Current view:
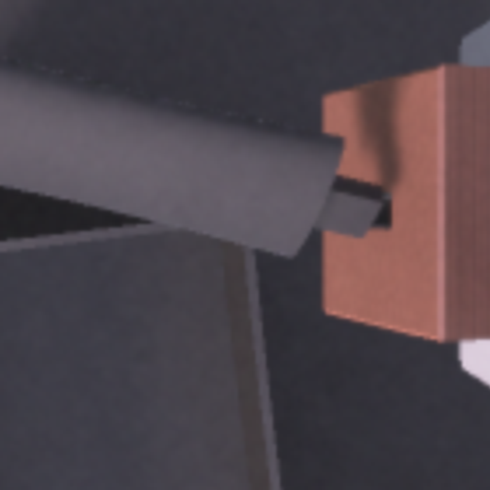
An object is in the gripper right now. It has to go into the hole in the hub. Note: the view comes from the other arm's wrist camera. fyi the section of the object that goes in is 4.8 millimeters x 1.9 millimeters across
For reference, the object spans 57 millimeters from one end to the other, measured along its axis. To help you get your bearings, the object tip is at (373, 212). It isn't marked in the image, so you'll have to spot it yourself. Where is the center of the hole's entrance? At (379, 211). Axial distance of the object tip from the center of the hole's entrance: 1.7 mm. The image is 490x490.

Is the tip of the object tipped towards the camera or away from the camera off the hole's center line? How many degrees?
Towards, 4°

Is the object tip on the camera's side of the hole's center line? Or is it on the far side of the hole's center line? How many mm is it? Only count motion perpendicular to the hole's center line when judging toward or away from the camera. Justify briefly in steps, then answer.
Tip at (373, 212), hole at (379, 211)
Gap along the axis ≈ 1.7 mm
Pushed straight in, it lands at (392, 212)
Its miss has a component of 13.8 px towards the camera
Scale that way ≈ 4.44 px/mm
Offset = 13.8 / 4.44 = 3.1 mm
Answer: Camera's side, 3.1 mm

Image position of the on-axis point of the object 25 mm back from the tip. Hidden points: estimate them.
(68, 139)

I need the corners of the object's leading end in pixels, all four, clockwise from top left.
(383, 185), (384, 202), (363, 240), (362, 222)

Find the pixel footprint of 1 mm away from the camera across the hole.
4.3

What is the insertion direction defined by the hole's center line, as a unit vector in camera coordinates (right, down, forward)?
[0.90, 0.00, 0.44]

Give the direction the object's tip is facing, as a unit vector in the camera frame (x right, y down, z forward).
[0.91, 0.22, 0.36]

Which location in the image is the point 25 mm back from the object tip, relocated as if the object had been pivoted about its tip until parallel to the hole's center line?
(62, 213)

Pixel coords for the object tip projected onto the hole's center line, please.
(359, 211)
